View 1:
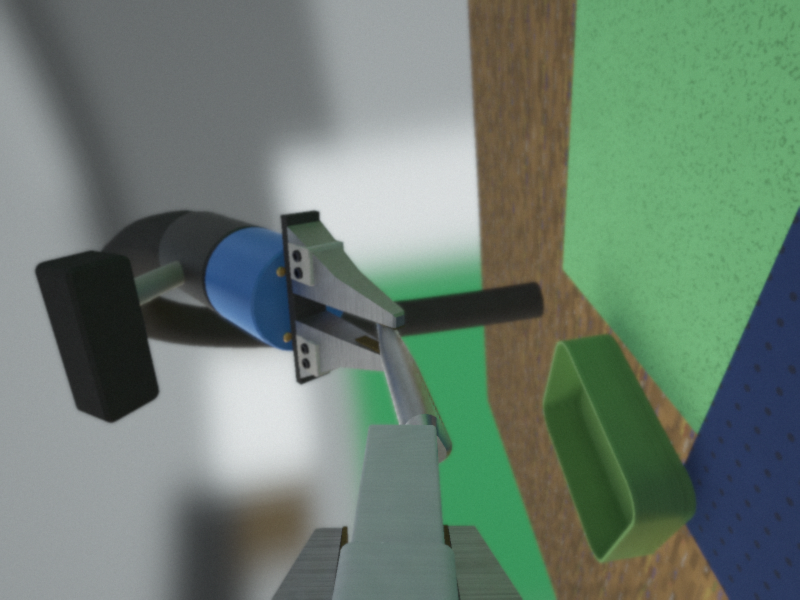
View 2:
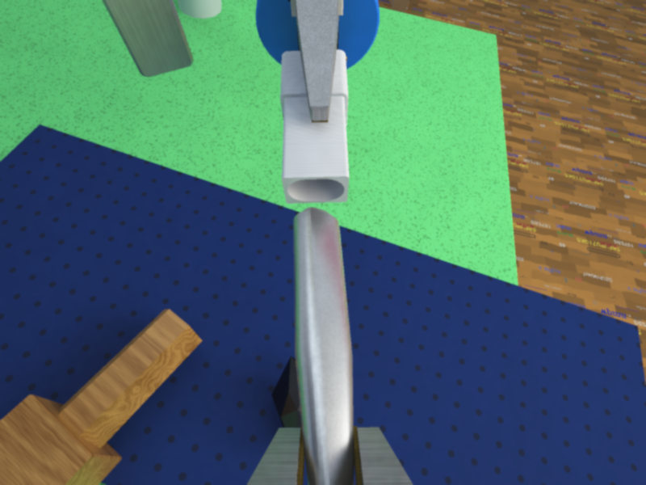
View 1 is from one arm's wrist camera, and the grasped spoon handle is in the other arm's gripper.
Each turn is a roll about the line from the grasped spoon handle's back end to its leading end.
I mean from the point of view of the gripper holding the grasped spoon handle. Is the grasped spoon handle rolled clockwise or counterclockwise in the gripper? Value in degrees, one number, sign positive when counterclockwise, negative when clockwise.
-28.0
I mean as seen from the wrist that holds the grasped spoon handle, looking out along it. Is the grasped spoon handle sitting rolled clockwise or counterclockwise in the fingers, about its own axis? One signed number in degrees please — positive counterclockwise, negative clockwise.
-28.0
